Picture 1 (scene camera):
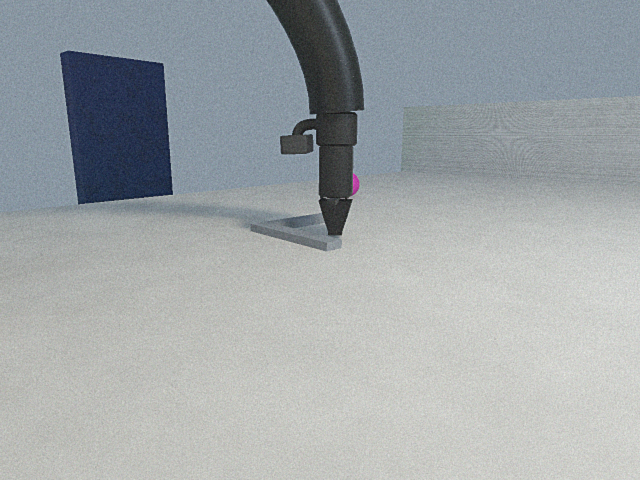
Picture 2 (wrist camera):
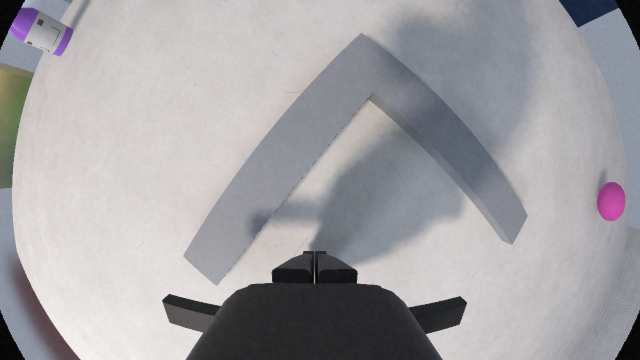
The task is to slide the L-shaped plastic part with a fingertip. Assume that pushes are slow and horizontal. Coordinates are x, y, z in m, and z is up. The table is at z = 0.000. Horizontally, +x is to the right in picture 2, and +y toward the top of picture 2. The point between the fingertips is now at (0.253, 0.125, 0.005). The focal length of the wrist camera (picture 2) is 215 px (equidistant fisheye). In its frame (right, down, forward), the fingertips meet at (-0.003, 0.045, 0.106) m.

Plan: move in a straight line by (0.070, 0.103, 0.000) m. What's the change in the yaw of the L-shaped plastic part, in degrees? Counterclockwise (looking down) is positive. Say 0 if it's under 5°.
0
